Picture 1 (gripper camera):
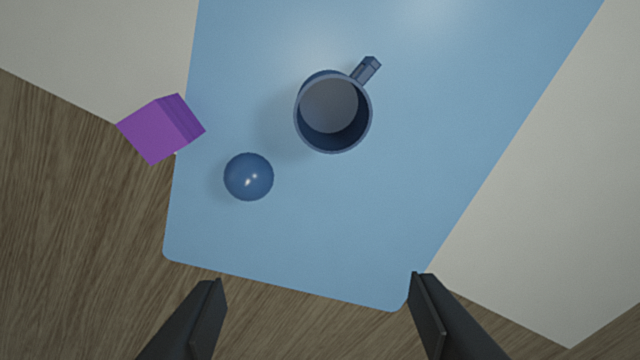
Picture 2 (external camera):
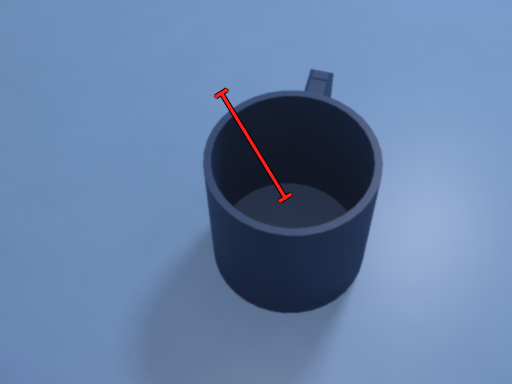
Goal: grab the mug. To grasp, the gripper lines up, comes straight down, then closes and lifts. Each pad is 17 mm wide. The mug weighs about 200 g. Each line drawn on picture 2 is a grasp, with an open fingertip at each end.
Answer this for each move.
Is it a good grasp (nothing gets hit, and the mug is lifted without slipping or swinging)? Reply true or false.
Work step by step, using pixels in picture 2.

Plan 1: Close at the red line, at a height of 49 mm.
Open fingertips: (221, 93) and (285, 197)
Way in: clear.
The fingers overlap it by 29 mm from their tips.
Width at the pads: 4 mm
Once gripped, the pads press on it head-on.
Weight: about 200 g
Center of mass: (292, 202), 34 mm horizontally from the middle of where it's gripped
The pads can hold that.
Answer: true
